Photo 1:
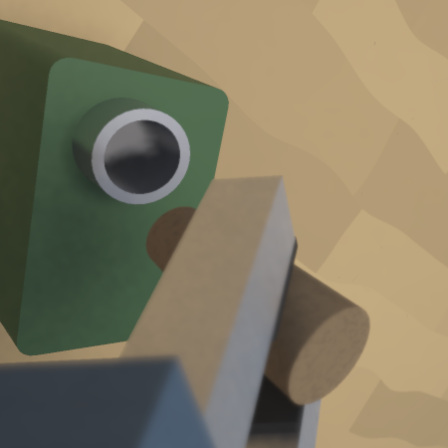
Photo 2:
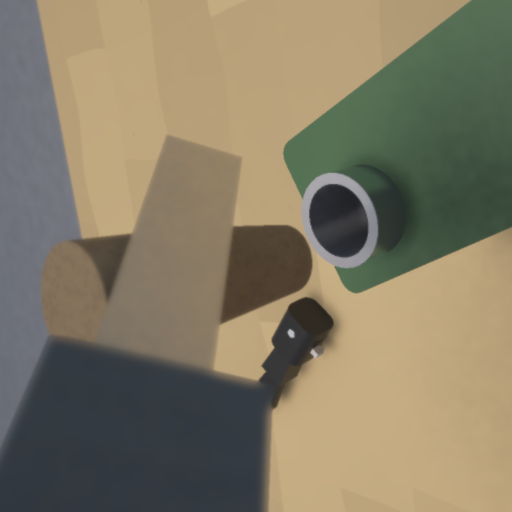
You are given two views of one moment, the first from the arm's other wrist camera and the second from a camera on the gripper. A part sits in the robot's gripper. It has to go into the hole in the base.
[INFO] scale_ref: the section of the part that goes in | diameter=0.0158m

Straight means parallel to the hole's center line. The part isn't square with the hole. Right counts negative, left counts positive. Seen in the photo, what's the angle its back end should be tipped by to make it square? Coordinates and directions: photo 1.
4°

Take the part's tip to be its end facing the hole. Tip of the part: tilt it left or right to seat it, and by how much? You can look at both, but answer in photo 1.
Right by 4°

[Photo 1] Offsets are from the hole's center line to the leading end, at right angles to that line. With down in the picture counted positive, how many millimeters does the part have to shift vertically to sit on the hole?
-5.7 mm

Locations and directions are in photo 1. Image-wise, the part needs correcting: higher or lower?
Higher

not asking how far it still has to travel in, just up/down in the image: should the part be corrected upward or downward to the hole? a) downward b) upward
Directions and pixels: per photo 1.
b

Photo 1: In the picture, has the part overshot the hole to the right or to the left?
It has overshot to the left.

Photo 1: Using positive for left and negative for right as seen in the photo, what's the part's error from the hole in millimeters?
+6.9 mm

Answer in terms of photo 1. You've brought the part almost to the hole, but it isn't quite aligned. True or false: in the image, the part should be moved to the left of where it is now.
False

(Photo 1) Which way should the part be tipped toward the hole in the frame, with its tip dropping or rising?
dropping
